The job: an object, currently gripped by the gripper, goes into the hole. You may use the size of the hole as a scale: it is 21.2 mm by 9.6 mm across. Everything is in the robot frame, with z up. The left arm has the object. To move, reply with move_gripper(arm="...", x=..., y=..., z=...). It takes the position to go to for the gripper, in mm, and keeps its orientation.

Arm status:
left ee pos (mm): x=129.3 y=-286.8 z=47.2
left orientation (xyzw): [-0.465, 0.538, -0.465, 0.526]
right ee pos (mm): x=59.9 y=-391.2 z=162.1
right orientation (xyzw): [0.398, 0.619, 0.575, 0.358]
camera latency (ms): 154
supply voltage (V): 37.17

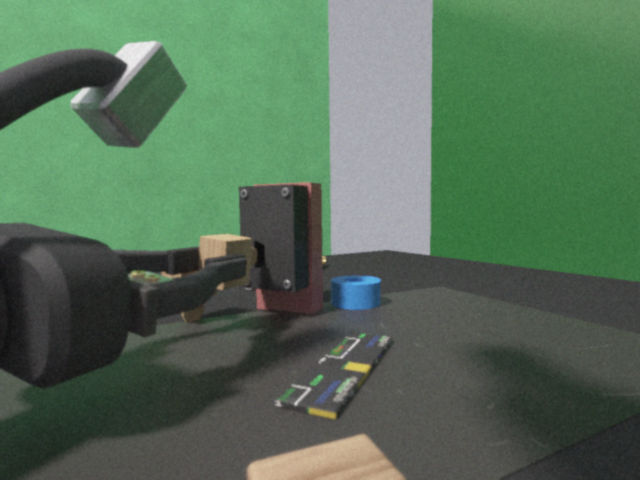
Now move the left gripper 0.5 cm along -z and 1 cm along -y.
move_gripper(arm="left", x=129.3, y=-296.8, z=42.2)
